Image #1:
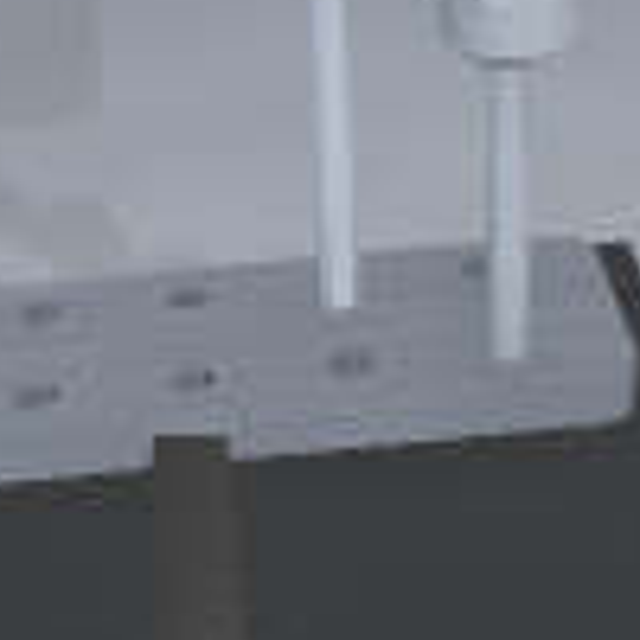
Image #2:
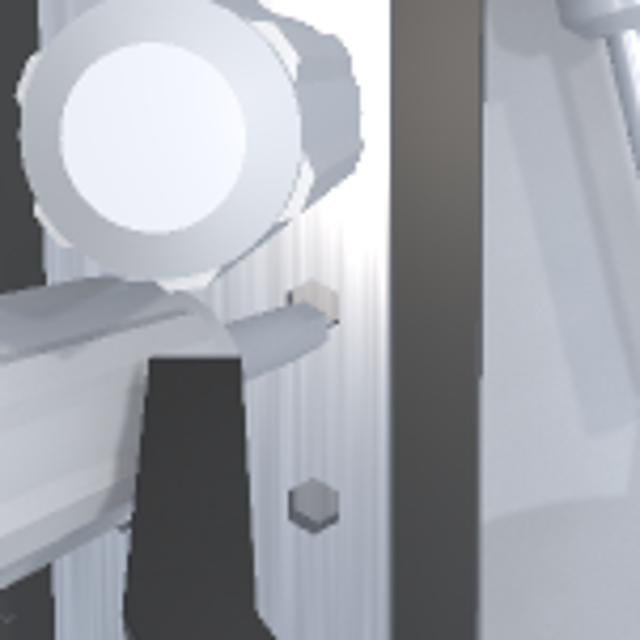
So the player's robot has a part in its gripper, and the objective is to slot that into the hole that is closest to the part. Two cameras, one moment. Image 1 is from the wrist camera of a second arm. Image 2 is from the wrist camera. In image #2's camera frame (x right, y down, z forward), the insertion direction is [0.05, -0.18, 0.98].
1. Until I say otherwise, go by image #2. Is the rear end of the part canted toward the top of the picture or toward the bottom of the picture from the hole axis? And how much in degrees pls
2° up
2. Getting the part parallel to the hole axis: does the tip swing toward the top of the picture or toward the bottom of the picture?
Up
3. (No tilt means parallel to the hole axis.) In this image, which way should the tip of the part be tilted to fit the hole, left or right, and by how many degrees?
Left, 9 degrees
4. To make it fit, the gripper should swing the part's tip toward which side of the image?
Left
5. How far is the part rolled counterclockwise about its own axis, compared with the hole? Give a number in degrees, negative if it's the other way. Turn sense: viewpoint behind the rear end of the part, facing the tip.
0
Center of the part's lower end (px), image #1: [340, 303]
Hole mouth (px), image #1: [351, 364]
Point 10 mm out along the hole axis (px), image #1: [348, 303]
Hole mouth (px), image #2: [312, 308]
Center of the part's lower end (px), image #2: [305, 327]
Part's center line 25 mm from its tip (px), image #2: [242, 350]
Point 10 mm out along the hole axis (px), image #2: [304, 318]
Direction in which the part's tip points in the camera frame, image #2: [0.20, -0.15, 0.97]
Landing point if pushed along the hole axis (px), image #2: [313, 317]
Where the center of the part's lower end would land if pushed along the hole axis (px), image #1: [344, 365]
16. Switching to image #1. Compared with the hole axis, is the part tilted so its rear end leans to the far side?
Yes
